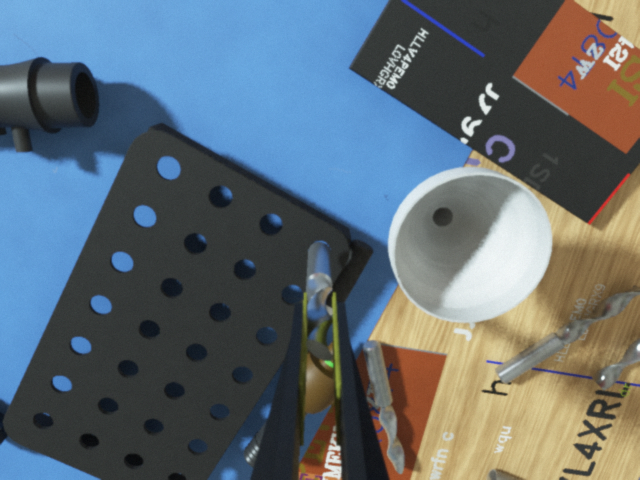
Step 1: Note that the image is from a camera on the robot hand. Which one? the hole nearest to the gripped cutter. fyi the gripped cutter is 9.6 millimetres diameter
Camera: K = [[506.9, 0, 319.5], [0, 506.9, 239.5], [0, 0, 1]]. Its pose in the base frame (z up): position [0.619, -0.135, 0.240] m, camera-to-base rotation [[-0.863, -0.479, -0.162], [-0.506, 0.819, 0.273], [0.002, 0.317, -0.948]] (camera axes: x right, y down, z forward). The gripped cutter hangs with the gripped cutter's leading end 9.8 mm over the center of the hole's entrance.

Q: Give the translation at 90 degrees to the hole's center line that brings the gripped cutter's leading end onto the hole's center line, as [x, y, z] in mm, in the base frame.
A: [-1.9, 3.1, 0.0]
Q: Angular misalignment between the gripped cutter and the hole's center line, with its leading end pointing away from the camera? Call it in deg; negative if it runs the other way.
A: 0.0
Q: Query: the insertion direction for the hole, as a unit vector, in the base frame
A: [0.00, 0.00, -1.00]
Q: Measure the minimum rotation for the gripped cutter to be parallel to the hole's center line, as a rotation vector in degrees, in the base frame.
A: [0, 0, 0]
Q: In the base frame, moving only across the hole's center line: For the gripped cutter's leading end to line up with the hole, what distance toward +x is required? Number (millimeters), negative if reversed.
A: -1.9
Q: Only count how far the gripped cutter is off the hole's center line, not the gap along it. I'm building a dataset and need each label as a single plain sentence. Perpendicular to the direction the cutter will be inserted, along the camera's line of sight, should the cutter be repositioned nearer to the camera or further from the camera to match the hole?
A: It should be repositioned further from the camera.
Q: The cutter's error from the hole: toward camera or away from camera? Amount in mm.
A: Toward camera, 3.6 mm.
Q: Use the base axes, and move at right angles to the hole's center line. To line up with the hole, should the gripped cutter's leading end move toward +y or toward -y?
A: +y
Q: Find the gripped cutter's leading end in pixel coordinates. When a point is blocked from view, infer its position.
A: [319, 251]
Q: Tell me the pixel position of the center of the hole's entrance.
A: [319, 251]
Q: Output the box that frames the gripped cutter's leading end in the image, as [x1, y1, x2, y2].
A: [310, 243, 327, 259]
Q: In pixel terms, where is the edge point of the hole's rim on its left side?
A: [307, 251]
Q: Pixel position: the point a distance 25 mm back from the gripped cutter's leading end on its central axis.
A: [319, 273]
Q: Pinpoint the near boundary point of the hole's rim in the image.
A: [319, 240]
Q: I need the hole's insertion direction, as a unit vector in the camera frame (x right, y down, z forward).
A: [0.00, -0.32, 0.95]
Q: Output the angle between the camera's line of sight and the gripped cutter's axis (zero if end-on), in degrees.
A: 19.8
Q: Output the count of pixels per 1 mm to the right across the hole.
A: 2.2
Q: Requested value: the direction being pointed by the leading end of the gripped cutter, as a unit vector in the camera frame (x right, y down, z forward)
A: [0.00, -0.32, 0.95]
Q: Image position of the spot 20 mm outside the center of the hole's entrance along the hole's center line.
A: [319, 267]
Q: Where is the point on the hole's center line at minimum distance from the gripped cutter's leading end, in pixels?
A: [319, 259]
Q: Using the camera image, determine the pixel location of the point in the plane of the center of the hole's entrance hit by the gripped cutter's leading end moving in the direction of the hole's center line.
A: [319, 244]
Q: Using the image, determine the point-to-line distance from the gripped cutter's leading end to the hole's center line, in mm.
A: 3.6
